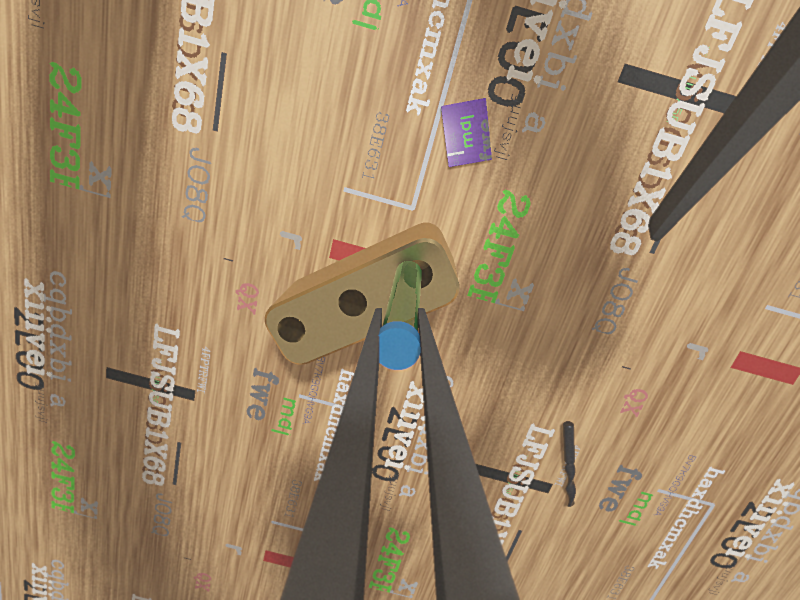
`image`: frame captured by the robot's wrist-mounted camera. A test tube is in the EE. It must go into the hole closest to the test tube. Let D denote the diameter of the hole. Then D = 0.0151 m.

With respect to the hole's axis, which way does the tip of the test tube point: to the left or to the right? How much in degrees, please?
0°
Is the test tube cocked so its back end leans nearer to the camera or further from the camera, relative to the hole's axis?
further
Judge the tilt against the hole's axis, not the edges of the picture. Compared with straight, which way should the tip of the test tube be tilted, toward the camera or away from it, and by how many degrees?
Away from the camera, 2°
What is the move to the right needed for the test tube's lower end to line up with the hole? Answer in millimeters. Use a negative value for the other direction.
5
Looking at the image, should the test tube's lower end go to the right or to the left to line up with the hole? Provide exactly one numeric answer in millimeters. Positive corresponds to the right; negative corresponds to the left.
5
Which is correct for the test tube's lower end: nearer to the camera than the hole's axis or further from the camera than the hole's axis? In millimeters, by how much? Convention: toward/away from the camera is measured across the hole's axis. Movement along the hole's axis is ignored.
nearer, 1 mm
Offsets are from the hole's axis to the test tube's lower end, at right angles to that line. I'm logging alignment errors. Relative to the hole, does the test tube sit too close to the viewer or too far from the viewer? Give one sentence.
It sits too close to the viewer.
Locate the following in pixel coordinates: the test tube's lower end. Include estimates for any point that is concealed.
(408, 272)
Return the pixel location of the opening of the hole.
(417, 274)
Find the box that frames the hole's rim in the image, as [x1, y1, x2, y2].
[402, 260, 432, 288]
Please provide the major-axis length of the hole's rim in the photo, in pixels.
30 px
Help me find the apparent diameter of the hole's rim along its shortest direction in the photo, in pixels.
29 px
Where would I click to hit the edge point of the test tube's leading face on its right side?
(420, 274)
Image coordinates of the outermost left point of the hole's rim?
(402, 272)
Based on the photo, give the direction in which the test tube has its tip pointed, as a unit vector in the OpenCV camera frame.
[0.07, -0.37, 0.93]
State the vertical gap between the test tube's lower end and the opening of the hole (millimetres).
3 mm
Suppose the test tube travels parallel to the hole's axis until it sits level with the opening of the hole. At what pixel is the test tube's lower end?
(409, 270)
